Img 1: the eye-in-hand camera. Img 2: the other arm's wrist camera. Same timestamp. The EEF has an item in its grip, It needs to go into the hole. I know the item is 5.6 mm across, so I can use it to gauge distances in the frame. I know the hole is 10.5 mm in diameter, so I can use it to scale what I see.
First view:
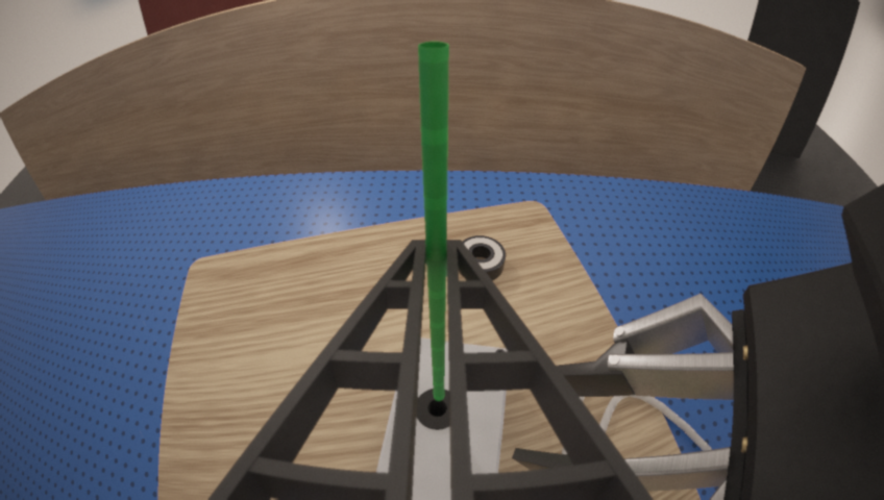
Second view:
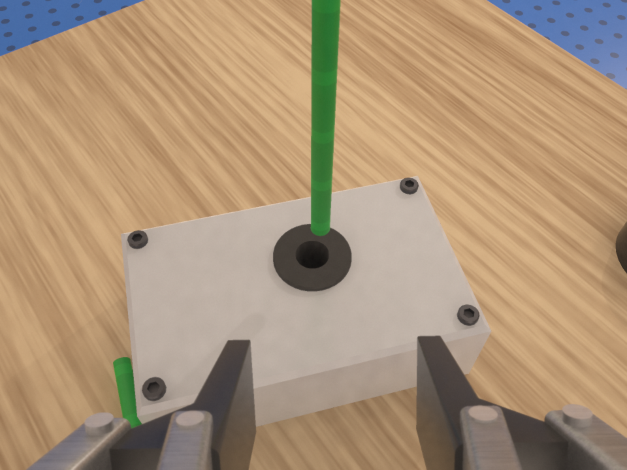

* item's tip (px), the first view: [439, 395]
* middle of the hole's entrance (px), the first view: [437, 407]
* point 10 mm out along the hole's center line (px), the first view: [437, 401]
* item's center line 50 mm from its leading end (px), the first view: [438, 351]
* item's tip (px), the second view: [320, 228]
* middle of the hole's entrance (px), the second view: [312, 254]
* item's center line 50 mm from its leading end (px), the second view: [323, 95]
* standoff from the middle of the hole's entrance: 14 mm
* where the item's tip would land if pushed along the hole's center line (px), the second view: [319, 254]
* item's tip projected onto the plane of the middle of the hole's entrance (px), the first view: [439, 404]
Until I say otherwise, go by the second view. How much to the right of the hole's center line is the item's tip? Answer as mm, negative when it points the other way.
2
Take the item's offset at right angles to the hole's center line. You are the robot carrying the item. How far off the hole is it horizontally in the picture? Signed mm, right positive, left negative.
+2 mm
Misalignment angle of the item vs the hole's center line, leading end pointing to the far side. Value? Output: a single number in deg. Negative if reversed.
0
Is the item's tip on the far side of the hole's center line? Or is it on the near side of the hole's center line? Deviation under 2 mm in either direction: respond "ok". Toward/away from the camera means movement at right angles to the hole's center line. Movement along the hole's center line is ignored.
ok
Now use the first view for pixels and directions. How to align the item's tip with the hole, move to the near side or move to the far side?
near side
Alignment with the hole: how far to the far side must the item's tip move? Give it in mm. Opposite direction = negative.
-2
